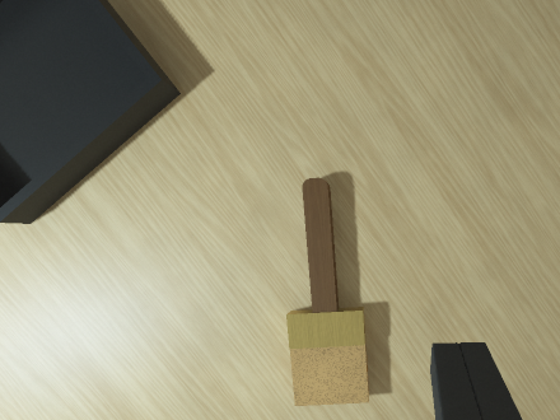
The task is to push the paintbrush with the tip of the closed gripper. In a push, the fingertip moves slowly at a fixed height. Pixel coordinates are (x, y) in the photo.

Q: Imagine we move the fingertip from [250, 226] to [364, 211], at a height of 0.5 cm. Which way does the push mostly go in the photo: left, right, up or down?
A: right

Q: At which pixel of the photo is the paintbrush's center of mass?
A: [326, 318]

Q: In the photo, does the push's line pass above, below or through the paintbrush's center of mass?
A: Above it

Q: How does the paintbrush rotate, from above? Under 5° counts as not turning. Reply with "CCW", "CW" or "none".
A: CW
